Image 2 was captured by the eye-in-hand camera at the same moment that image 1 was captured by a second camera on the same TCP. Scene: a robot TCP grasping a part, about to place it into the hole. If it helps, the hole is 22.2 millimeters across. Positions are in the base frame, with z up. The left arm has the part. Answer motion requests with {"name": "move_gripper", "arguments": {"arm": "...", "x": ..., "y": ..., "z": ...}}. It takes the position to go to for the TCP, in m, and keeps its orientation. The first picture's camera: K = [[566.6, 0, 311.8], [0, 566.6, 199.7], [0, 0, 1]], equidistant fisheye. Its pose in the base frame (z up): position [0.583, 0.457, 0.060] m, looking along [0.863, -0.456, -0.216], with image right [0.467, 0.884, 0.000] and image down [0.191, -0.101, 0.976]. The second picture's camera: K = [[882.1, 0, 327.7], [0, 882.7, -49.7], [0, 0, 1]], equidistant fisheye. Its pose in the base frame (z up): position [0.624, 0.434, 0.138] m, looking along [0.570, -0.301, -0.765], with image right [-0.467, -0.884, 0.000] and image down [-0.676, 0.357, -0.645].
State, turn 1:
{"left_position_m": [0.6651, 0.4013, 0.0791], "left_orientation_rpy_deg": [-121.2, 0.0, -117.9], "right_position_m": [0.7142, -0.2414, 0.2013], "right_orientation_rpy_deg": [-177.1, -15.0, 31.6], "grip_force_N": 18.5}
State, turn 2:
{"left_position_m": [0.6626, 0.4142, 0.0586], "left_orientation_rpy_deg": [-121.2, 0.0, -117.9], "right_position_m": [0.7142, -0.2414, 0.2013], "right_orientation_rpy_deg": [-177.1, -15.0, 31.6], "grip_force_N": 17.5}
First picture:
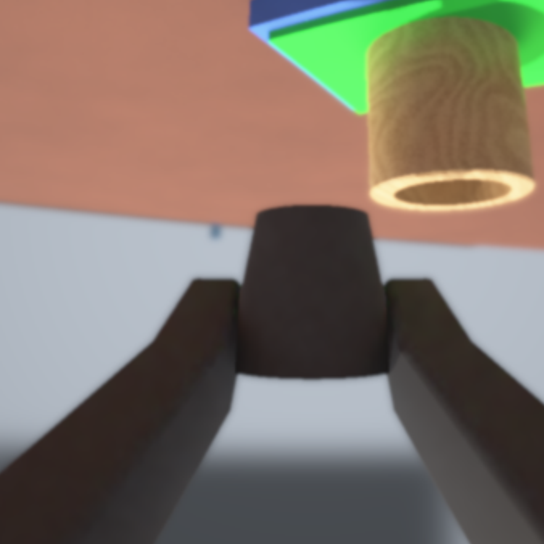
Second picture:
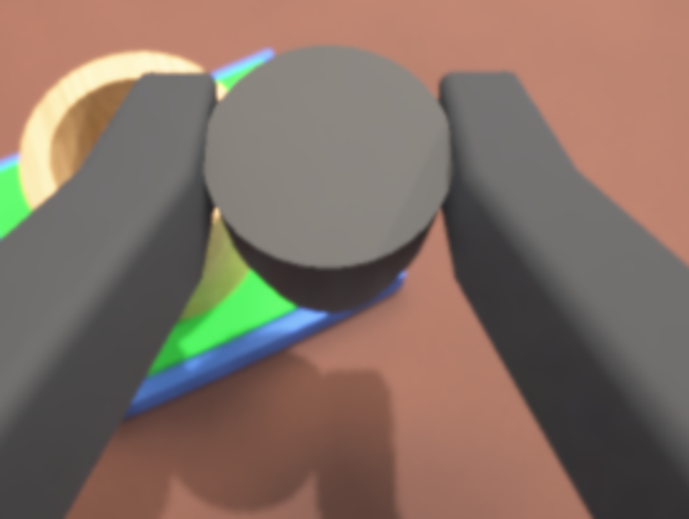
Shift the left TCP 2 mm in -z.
{"name": "move_gripper", "arguments": {"arm": "left", "x": 0.6626, "y": 0.4142, "z": 0.0566}}
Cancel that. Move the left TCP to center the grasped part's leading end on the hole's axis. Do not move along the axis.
{"name": "move_gripper", "arguments": {"arm": "left", "x": 0.6881, "y": 0.4299, "z": 0.0586}}
